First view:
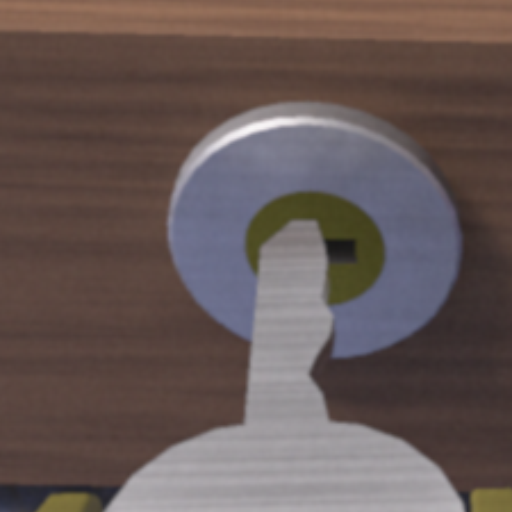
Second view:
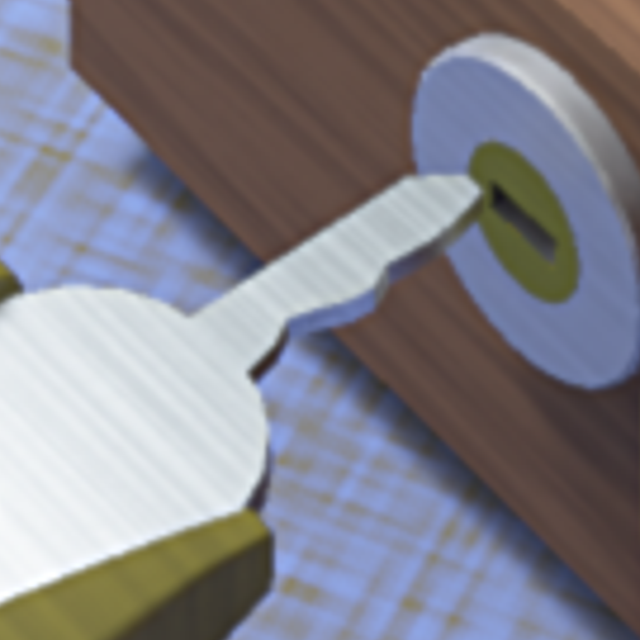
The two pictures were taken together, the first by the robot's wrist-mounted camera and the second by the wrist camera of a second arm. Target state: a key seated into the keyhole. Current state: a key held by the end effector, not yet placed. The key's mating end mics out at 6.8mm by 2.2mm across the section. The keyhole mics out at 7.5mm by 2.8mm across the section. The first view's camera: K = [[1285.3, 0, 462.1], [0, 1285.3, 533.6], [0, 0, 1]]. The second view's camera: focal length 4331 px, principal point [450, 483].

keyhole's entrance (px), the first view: [315, 250]
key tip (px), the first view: [305, 230]
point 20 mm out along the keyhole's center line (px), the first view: [297, 402]
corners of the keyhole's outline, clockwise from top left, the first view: [272, 237], [355, 238], [357, 264], [275, 262]
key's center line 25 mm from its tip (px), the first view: [289, 463]
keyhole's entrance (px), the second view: [523, 222]
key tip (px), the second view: [473, 193]
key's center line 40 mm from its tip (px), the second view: [8, 494]
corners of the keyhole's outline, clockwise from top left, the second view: [491, 178], [557, 239], [554, 267], [489, 206]
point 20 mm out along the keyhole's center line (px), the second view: [297, 343]
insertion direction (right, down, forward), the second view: [0.79, -0.44, 0.43]
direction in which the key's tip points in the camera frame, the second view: [0.77, -0.52, 0.36]
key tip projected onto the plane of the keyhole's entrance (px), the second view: [526, 165]
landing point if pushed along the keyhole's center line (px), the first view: [309, 198]
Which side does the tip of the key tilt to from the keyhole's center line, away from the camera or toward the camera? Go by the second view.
toward
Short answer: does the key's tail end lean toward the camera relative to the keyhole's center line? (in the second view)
no
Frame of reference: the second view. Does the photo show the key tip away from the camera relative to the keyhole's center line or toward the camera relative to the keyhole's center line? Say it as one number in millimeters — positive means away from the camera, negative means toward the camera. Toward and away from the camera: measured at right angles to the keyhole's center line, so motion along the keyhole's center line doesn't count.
-4.3
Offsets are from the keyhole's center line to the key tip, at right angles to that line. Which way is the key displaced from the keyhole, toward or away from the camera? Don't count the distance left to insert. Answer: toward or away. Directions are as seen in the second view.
toward
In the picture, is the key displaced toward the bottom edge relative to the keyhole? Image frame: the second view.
No
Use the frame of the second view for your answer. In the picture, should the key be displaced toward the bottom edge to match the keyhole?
Yes
